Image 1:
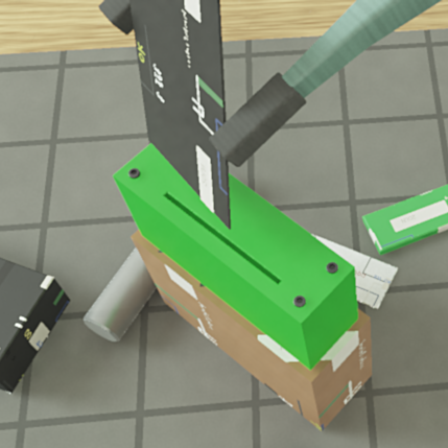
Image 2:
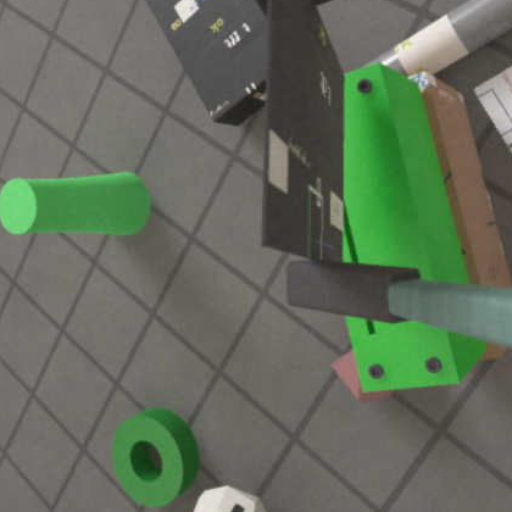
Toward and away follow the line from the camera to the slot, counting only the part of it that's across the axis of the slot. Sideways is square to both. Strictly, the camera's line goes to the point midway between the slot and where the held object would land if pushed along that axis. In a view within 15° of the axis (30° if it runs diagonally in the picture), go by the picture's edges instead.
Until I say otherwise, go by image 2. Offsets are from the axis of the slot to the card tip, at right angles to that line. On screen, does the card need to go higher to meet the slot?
No

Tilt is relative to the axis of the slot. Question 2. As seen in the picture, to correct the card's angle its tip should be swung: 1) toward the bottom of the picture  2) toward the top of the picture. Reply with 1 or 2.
2

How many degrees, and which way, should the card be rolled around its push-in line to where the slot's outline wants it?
12° counterclockwise.

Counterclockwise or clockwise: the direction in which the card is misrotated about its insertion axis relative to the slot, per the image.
clockwise

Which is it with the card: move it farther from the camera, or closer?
Move it farther from the camera, 2.0 mm.

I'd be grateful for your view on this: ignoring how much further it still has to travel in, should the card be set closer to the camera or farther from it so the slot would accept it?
farther

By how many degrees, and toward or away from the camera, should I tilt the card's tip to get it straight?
14 degrees, toward the camera.

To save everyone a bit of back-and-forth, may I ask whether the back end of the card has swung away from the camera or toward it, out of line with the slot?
Toward

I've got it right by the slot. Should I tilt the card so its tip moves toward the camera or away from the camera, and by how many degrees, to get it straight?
Tip toward the camera, 14°
